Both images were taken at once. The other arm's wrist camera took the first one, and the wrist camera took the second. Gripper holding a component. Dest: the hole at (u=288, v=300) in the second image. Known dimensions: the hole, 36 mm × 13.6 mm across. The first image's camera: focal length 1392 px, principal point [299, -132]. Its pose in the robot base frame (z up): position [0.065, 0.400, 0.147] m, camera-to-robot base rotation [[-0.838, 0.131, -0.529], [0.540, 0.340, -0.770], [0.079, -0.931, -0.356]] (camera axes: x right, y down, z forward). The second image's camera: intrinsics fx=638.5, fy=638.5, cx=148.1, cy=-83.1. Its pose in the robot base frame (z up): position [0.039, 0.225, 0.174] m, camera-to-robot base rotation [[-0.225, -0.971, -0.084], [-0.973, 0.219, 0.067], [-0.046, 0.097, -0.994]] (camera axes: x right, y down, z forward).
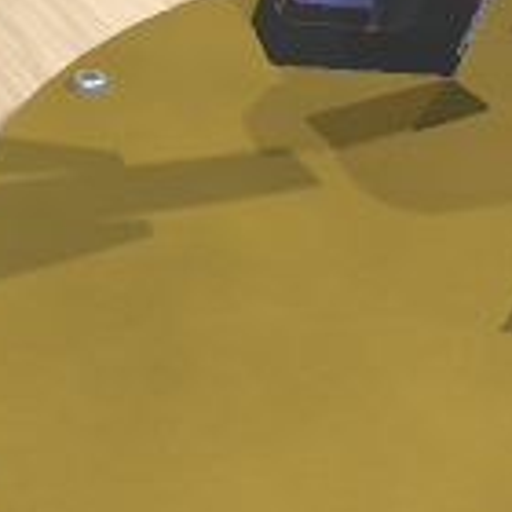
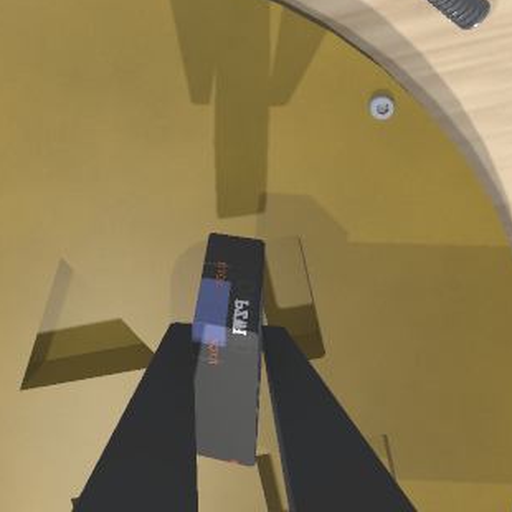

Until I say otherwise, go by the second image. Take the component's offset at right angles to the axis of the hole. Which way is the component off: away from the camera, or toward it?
toward

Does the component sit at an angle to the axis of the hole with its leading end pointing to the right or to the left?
Right

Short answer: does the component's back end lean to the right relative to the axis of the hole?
No

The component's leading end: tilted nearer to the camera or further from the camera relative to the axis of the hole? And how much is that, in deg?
8.8 deg nearer

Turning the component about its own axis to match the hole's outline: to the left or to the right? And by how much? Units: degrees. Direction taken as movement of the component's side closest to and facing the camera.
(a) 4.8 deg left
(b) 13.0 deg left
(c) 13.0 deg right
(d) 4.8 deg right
b

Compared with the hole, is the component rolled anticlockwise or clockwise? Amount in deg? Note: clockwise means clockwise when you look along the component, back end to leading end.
13.0 deg clockwise
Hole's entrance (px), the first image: [398, 113]
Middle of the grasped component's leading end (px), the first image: [353, 47]
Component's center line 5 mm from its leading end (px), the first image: [363, 24]
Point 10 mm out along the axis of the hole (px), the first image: [404, 67]
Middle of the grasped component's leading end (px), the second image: [235, 298]
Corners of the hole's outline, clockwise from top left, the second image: [249, 243], [299, 233], [326, 357], [277, 365]
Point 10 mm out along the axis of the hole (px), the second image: [294, 328]
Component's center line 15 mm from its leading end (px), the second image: [229, 358]
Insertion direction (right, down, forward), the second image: [0.05, -0.10, 0.99]
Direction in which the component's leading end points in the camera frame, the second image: [0.22, -0.28, 0.93]
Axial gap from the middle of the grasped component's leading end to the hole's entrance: 2.48 cm
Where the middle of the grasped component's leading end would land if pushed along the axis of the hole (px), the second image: [227, 234]
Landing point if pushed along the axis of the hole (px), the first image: [340, 173]

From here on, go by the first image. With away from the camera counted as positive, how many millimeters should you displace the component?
22.8 mm
